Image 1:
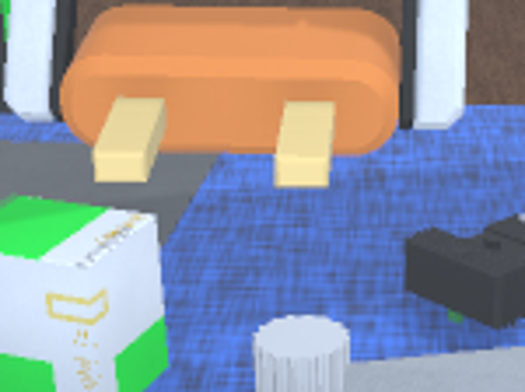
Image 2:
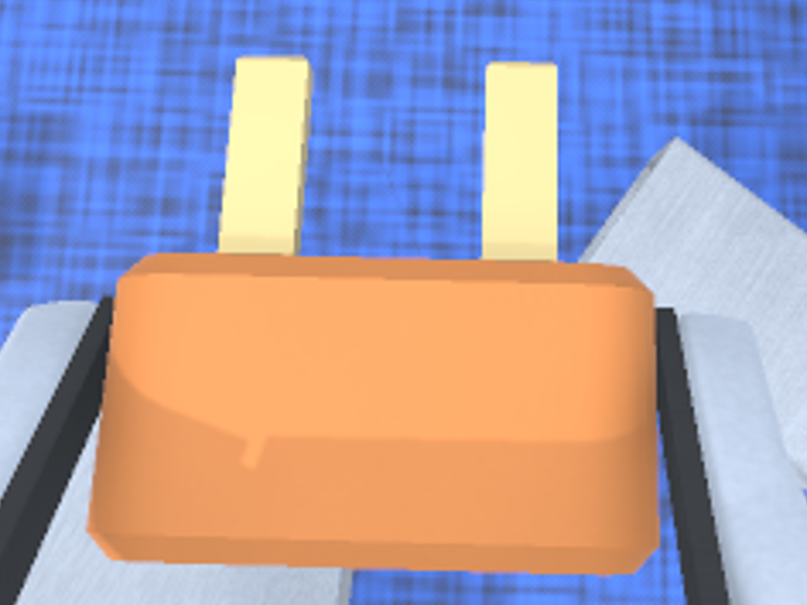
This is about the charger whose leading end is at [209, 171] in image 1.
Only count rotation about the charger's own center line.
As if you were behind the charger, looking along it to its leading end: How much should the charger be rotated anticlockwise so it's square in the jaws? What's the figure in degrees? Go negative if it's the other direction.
0
